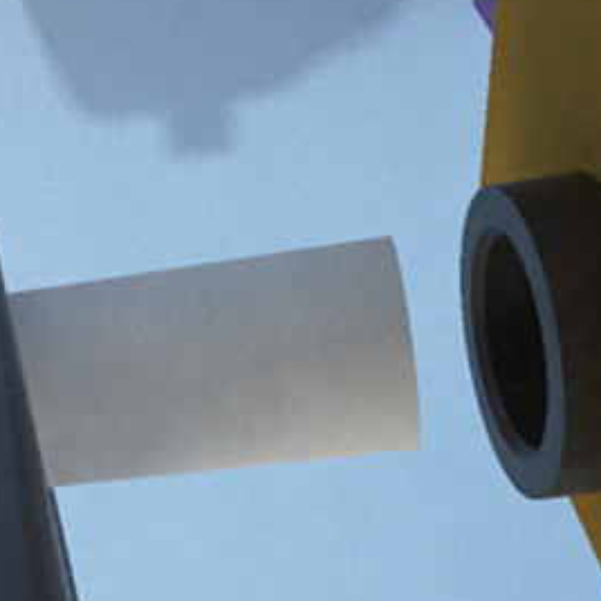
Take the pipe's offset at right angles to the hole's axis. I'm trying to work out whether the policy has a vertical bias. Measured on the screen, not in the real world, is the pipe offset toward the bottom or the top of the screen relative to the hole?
Top
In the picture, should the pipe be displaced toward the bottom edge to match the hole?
Yes
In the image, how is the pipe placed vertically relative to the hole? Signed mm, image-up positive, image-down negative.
+1.3 mm
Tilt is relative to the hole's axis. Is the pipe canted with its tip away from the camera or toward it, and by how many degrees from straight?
Tip toward the camera, 7°
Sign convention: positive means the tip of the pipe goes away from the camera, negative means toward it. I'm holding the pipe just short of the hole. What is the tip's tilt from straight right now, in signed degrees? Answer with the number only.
-7
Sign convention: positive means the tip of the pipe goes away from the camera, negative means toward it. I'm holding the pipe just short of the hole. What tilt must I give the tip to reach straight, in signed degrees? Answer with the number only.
7
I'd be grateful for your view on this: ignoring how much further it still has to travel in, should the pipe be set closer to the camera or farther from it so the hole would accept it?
farther
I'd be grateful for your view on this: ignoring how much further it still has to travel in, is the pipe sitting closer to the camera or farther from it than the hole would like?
closer
